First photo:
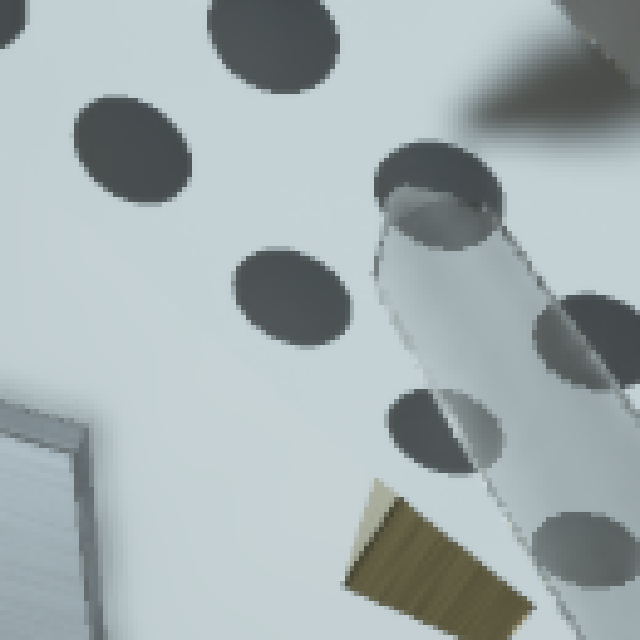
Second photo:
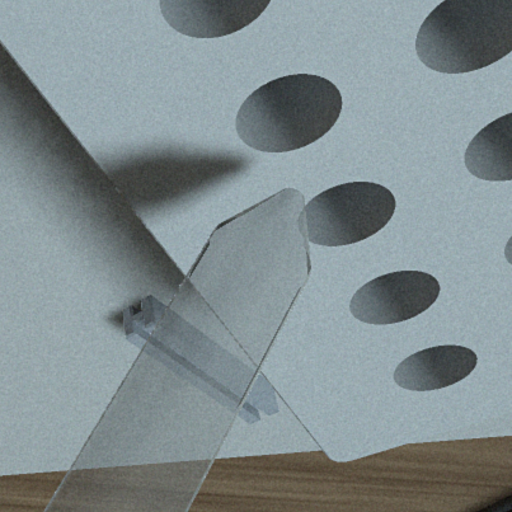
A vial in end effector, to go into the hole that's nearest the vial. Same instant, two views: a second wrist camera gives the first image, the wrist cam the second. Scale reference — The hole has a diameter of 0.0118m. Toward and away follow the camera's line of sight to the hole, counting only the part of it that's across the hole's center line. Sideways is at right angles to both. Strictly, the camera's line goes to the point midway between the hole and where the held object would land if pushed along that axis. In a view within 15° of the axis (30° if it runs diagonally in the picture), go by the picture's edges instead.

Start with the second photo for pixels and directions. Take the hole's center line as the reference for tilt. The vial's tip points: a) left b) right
b
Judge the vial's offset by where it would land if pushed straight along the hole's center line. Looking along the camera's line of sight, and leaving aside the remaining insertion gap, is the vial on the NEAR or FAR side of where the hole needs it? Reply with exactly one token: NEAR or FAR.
FAR
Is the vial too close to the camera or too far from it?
Too far
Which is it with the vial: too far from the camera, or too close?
Too far from the camera, 5 mm.
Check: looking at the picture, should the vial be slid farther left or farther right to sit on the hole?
Farther right
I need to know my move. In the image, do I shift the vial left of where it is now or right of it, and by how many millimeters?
Right of it, 2 mm
